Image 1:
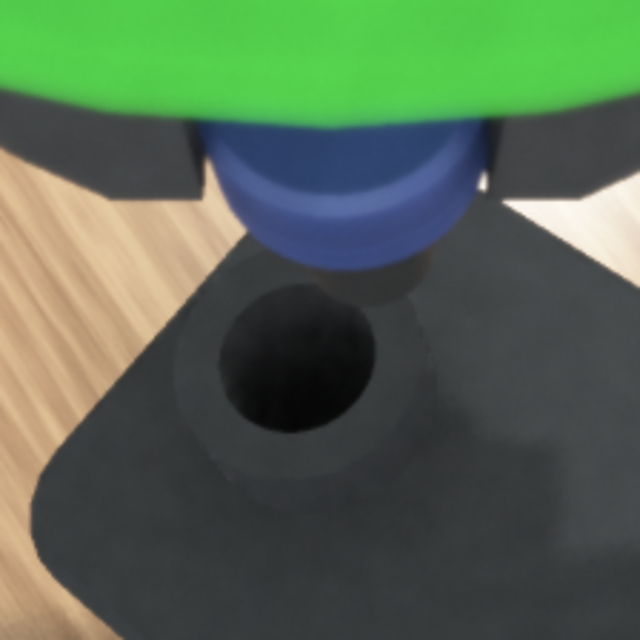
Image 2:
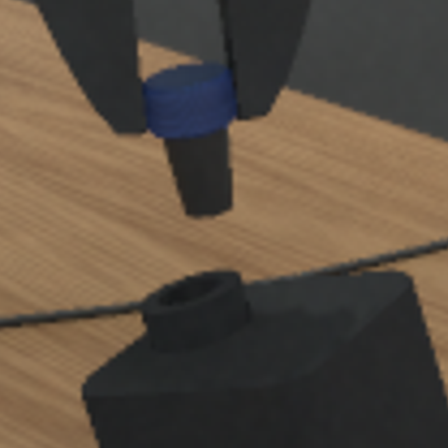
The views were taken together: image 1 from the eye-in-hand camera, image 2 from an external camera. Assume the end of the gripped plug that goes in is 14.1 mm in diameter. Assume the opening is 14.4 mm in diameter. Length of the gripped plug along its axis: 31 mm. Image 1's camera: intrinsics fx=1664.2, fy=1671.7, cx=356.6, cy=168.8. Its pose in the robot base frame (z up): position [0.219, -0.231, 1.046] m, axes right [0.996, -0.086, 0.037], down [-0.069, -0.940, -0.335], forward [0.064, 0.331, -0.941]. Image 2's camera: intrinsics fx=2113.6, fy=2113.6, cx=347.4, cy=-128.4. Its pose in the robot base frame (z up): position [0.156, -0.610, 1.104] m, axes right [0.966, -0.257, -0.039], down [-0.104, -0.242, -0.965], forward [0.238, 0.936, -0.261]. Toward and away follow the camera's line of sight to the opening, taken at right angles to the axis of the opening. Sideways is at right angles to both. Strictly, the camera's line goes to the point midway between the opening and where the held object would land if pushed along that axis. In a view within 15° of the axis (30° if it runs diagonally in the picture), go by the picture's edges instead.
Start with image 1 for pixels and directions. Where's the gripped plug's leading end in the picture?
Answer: [368, 245]
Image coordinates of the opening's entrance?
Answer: [296, 356]
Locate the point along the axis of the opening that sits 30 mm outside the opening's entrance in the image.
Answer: [211, 197]
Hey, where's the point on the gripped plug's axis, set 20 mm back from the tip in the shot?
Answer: [350, 140]
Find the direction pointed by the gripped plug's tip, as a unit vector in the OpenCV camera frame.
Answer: [0.07, 0.41, 0.91]
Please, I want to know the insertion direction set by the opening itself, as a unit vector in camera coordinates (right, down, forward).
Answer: [0.18, 0.49, 0.85]
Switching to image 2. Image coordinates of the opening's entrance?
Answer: [189, 291]
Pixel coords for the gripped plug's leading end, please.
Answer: [209, 209]
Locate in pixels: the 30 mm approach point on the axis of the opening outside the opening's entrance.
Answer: [149, 160]
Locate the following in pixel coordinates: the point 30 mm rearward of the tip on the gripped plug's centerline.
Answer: [185, 77]
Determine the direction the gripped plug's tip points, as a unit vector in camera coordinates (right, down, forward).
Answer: [0.16, 0.97, 0.20]
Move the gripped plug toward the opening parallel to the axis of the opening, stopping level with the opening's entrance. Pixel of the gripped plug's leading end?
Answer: [229, 274]
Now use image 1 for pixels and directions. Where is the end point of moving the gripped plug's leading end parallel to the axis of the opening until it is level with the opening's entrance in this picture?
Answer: [398, 321]
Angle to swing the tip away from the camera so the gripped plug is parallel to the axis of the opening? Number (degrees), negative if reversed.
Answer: -7.3
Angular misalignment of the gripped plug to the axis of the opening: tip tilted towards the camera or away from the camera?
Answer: away
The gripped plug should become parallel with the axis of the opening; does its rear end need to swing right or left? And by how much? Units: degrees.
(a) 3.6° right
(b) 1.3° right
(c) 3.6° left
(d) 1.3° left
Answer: c
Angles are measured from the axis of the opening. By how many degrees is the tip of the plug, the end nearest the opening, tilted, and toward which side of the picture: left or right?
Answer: 3.6° to the left
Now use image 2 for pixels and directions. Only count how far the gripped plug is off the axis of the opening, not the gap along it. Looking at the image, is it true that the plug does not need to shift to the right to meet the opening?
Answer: Yes
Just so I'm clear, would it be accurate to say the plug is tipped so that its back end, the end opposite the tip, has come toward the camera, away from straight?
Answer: Yes
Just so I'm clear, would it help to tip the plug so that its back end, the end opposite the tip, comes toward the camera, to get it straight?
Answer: No
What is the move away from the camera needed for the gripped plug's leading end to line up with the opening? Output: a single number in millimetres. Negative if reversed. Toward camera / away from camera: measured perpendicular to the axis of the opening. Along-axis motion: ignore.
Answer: -2.8
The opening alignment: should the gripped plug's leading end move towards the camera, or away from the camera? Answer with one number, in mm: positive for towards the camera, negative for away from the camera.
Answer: 2.8
